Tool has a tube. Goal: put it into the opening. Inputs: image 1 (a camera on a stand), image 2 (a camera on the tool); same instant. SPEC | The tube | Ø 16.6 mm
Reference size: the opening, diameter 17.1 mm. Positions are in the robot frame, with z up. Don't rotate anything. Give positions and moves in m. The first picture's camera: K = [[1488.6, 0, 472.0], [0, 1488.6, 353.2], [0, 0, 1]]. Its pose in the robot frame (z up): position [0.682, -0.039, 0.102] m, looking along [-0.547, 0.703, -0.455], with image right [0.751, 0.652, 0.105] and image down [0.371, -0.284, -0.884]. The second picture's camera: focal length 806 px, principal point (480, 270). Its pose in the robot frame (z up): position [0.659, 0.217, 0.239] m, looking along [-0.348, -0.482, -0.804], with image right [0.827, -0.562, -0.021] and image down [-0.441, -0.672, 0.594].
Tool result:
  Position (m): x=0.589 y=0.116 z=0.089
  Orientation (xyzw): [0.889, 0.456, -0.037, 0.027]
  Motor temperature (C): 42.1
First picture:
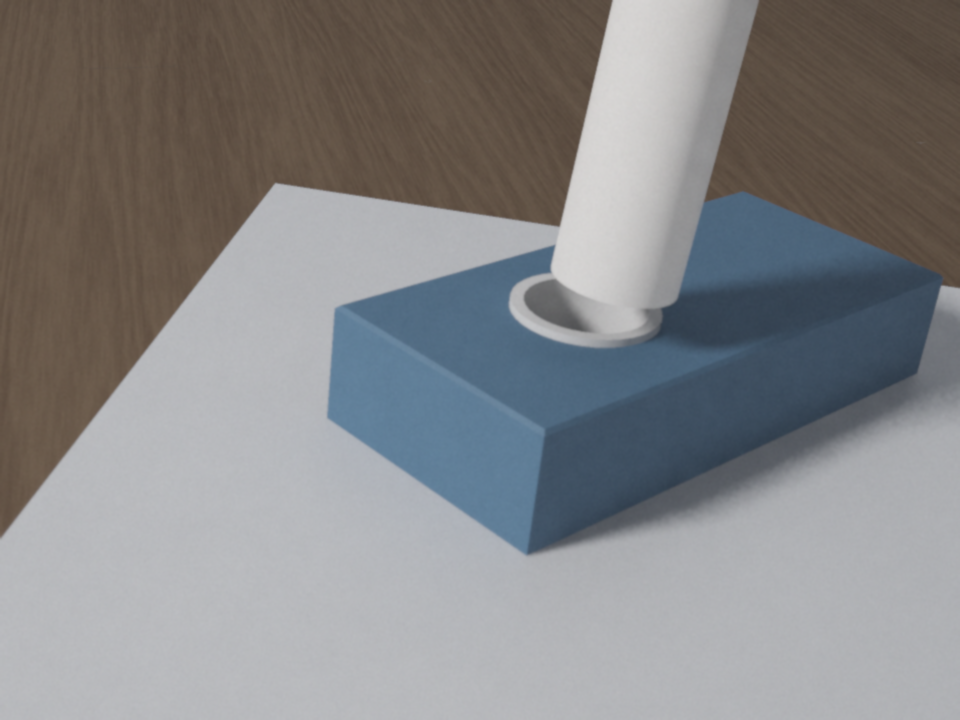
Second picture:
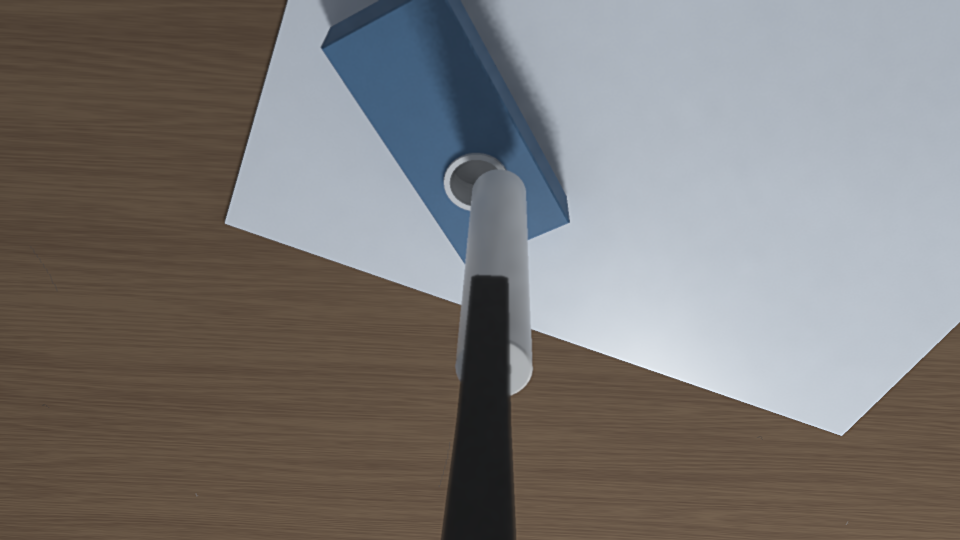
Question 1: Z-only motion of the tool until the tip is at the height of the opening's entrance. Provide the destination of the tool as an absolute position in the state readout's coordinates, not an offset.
x=0.589 y=0.116 z=0.082
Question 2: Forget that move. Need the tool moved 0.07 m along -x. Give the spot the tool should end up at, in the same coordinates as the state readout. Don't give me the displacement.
x=0.519 y=0.116 z=0.089
